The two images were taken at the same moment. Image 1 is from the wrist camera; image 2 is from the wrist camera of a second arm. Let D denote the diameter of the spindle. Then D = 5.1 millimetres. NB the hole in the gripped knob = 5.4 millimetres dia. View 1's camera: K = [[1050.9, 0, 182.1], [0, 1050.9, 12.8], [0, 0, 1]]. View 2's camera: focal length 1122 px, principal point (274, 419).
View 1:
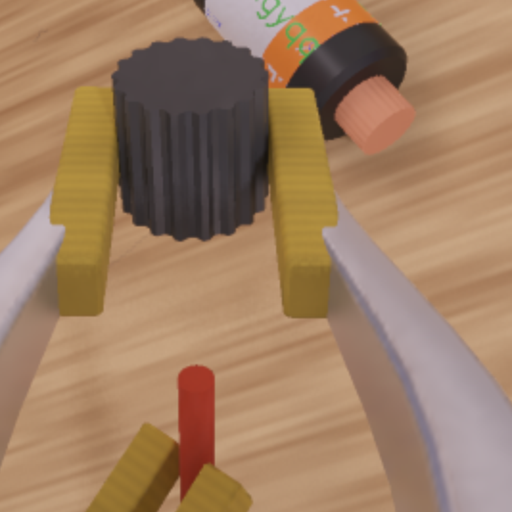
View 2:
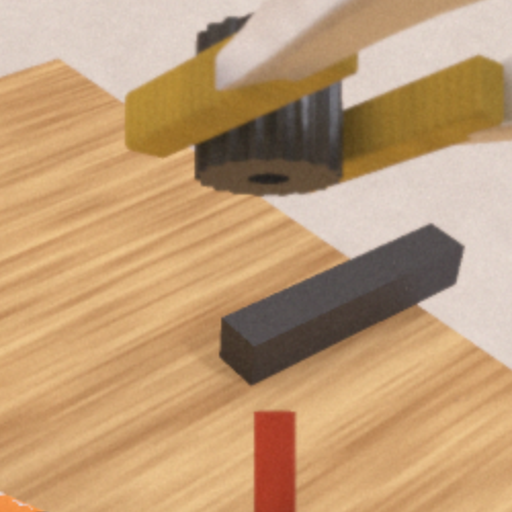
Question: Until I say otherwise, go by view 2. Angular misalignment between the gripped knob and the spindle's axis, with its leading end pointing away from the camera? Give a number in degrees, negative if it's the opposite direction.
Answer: 1

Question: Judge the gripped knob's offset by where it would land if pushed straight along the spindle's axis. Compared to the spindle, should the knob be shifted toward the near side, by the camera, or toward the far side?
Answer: Toward the near side, 1 mm.

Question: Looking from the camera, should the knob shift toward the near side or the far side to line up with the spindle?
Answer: Near side

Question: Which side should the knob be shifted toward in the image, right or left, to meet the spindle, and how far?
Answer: Right, 1 mm

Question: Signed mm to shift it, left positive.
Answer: -1 mm
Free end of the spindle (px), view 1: (196, 378)
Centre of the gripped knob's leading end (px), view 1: (194, 194)
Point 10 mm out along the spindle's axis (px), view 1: (195, 321)
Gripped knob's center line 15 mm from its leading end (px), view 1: (190, 92)
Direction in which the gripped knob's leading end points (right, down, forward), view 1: [0.03, 0.89, 0.45]
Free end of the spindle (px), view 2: (274, 412)
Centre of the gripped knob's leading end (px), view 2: (268, 178)
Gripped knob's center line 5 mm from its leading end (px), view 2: (268, 139)
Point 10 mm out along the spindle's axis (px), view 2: (274, 332)
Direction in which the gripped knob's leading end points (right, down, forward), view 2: [0.00, 1.00, -0.04]
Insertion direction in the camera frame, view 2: [0.00, 1.00, -0.06]
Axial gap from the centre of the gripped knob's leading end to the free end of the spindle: 30 mm
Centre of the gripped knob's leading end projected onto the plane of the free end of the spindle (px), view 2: (268, 412)
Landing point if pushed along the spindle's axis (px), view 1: (196, 372)
